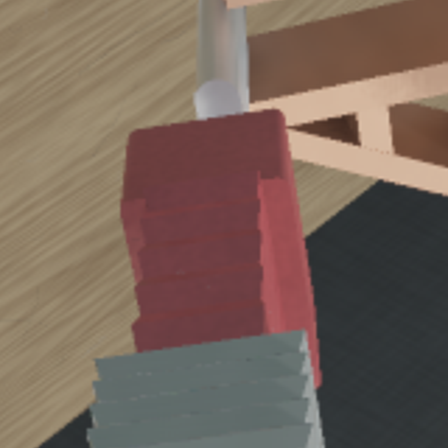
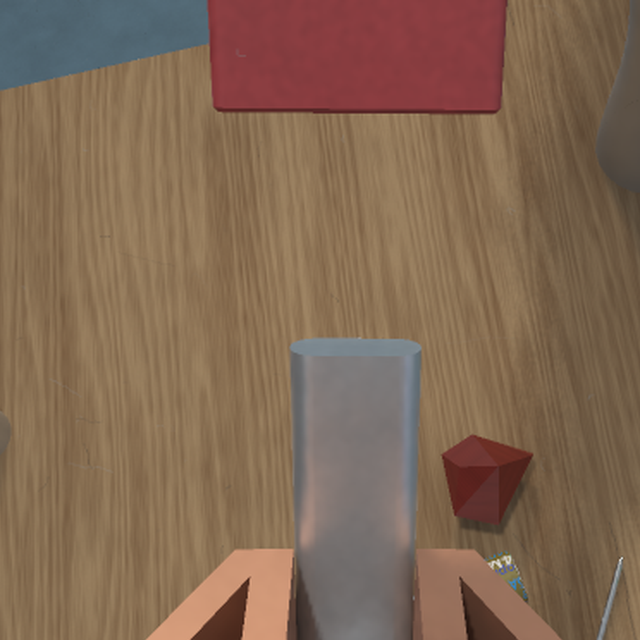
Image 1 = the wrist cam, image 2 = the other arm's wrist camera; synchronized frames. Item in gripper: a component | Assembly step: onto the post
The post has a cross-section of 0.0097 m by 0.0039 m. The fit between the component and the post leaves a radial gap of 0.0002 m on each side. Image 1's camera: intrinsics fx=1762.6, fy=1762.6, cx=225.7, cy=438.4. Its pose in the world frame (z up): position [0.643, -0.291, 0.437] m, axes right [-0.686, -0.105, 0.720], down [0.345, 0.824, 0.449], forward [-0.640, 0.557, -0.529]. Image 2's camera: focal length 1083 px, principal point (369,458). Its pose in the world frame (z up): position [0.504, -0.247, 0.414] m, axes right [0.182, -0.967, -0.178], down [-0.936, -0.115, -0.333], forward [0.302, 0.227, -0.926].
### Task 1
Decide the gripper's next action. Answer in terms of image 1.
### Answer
It's lined up and straight, so guide it straight on.
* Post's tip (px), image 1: (223,131)
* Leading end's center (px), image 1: (223,221)
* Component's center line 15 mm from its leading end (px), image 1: (223,316)
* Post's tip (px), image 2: (355,347)
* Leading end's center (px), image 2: (357,101)
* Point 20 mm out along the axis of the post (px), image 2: (356,57)
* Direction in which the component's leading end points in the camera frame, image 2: [-0.01, 0.91, 0.42]
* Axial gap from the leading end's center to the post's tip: 17.2 mm
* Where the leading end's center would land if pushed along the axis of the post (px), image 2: (356,347)
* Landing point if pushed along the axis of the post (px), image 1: (223,131)
